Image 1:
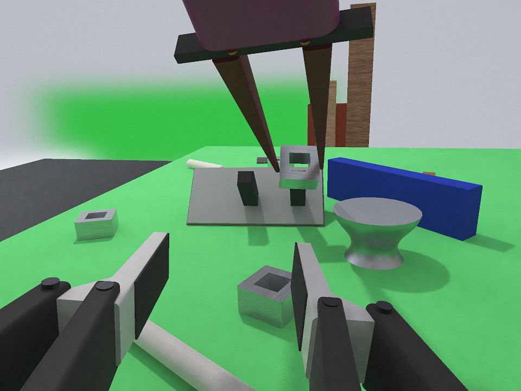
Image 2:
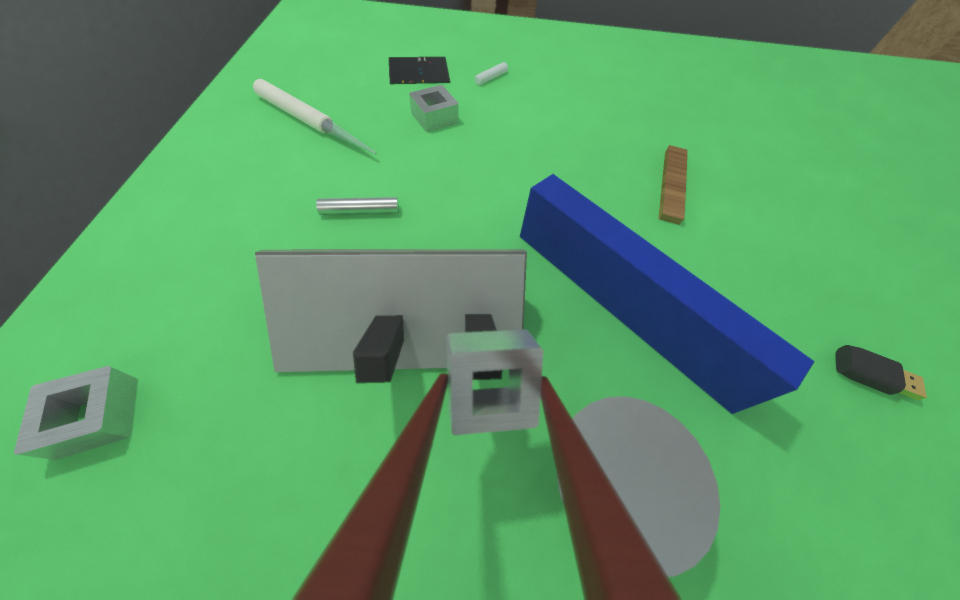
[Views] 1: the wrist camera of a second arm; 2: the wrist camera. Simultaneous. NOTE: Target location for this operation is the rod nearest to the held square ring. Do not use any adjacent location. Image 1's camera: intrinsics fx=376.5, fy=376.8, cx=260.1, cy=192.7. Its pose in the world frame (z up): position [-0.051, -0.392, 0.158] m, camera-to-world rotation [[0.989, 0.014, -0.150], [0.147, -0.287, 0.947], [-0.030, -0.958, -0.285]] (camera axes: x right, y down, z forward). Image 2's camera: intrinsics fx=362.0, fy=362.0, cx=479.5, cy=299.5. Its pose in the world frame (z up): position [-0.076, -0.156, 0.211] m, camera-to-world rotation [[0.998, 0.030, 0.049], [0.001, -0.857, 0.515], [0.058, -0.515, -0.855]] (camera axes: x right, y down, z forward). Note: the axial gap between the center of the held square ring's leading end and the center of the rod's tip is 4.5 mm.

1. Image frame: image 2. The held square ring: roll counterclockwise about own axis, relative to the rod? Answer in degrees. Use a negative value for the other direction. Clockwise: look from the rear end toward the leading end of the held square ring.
0.0
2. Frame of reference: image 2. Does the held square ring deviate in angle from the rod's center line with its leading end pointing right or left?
Left
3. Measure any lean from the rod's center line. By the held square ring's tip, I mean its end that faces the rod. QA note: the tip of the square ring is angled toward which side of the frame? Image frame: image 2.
Left
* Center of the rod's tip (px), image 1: [297, 176]
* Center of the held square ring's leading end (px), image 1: [297, 172]
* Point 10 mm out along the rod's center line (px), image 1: [297, 170]
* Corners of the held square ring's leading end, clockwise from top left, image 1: [279, 155], [316, 157], [317, 189], [278, 188]
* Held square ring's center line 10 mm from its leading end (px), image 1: [299, 165]
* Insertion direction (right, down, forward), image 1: [0.09, 0.44, 0.89]
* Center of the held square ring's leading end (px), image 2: [487, 369]
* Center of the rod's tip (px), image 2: [486, 366]
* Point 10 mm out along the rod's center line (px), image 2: [488, 379]
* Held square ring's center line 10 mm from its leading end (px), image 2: [493, 383]
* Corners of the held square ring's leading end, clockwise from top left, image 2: [446, 333], [528, 329], [525, 401], [447, 407]
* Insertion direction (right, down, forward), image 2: [-0.07, -0.28, 0.96]
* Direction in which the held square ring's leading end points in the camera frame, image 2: [-0.16, -0.28, 0.95]
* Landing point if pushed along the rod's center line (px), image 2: [486, 363]
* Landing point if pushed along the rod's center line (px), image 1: [298, 175]
